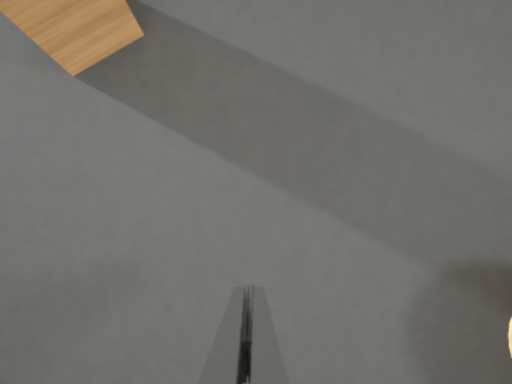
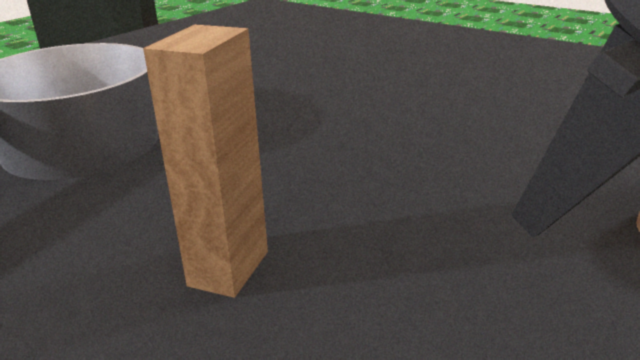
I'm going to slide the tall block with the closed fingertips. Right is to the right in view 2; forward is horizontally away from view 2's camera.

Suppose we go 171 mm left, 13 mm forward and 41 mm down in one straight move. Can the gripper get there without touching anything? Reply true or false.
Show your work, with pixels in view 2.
Path of the gripper's tip: [527, 223] to [127, 289]
Height above the table: 55 mm to 14 mm
Nothing is in the way.
Answer: true
